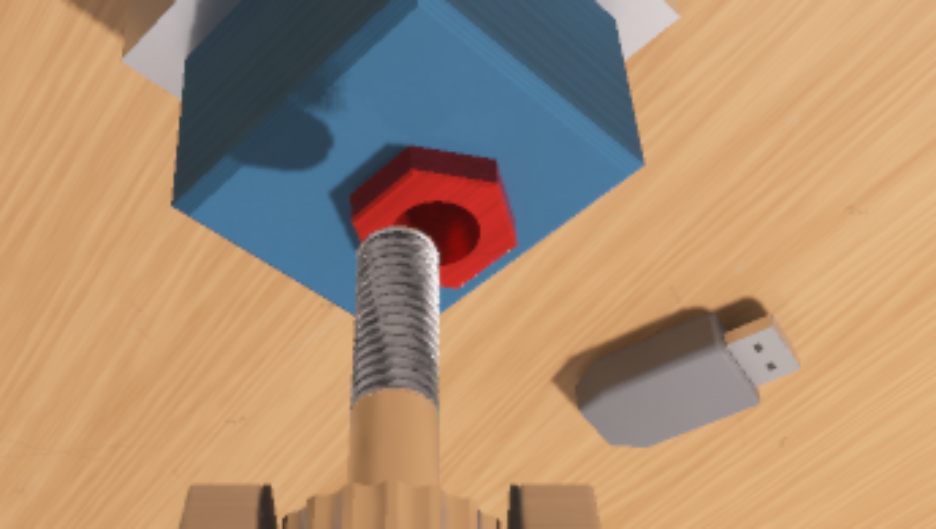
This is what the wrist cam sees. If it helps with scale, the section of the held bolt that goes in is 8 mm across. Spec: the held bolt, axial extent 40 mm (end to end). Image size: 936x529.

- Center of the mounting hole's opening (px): (435, 234)
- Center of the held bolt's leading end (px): (398, 254)
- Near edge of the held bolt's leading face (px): (396, 224)
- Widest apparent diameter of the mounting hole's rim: 90 px
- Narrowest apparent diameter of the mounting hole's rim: 65 px
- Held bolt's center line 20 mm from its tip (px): (394, 413)
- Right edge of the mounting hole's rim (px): (480, 232)
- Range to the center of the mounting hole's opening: 14.7 cm
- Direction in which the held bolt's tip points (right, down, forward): [0.00, -0.79, 0.61]
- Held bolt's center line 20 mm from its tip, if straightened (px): (405, 418)
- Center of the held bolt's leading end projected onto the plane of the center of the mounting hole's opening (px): (394, 179)

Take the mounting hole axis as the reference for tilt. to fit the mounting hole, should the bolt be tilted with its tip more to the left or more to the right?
left

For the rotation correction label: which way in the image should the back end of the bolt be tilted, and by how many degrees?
Right, 3°

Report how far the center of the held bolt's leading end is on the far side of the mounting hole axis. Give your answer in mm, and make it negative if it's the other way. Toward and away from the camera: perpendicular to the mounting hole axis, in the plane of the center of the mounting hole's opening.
-8

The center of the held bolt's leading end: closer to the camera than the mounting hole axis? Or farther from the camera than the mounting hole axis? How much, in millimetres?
8 mm closer
